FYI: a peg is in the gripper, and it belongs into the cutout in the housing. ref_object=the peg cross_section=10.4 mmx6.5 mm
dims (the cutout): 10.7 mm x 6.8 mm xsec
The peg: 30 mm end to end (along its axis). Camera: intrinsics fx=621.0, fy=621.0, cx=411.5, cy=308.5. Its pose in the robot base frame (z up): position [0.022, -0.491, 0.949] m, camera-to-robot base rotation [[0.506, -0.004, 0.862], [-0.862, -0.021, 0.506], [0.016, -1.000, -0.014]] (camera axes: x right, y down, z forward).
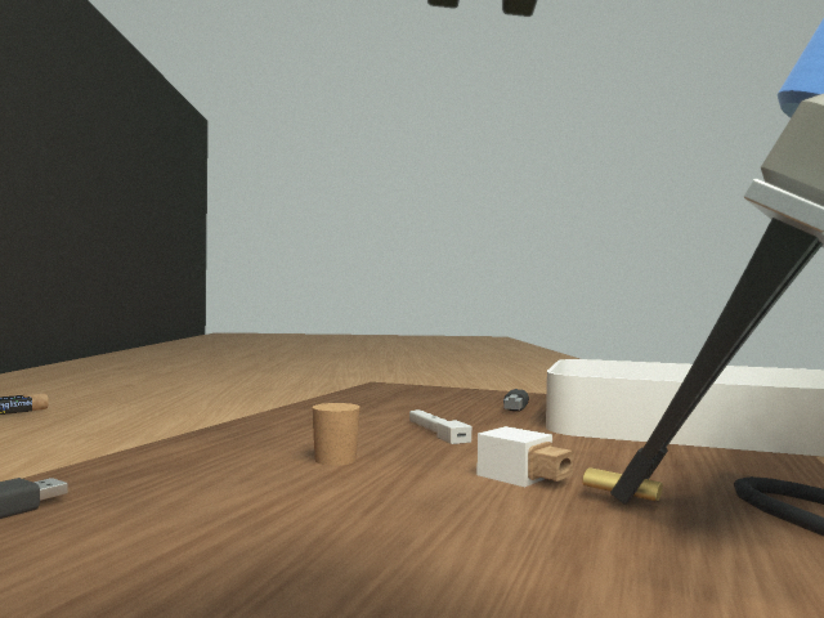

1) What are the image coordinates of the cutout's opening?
(565, 465)

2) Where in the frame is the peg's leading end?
(586, 476)

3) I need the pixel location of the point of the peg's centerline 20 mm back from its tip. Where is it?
(633, 486)

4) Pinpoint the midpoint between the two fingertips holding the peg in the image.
(625, 492)

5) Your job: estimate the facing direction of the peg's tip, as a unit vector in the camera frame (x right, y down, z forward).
[-0.81, -0.05, 0.58]

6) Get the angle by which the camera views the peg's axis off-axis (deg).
71

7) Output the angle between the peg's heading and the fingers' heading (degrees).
62

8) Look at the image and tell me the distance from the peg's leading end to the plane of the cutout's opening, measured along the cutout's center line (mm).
12.1

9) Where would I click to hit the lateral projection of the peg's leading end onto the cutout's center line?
(590, 470)

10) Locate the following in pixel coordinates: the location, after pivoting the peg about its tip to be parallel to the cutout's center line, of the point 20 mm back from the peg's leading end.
(631, 486)

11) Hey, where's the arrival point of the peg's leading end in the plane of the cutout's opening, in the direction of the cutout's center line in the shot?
(561, 471)

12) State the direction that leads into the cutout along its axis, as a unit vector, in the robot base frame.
[0.20, 0.98, 0.00]

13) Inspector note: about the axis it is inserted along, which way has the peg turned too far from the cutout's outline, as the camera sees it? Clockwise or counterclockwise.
counterclockwise

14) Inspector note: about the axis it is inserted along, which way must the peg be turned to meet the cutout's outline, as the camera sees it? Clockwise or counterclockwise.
clockwise

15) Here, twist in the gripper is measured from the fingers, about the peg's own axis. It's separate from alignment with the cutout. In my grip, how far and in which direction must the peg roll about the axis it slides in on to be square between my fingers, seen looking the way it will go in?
17° clockwise

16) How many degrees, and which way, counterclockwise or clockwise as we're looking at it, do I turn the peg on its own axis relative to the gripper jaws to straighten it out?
17 degrees clockwise

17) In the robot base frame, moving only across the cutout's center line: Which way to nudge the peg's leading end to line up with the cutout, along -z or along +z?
+z

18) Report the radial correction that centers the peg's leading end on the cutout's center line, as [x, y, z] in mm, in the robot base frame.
[3.3, -0.7, 1.8]

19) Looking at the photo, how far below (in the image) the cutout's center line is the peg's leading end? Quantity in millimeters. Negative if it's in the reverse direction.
2.7

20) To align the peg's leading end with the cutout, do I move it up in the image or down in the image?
Up

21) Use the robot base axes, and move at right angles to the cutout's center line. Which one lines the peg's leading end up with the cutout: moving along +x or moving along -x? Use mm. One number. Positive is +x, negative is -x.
3.3

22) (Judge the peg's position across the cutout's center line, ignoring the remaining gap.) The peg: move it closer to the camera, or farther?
Farther

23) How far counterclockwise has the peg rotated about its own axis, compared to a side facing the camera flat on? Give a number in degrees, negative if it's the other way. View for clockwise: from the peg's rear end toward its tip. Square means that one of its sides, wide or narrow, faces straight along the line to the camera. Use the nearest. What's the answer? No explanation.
35

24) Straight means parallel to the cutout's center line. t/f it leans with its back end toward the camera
false

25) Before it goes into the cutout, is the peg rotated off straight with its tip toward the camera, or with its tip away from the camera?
It's rotated with its tip toward the camera.
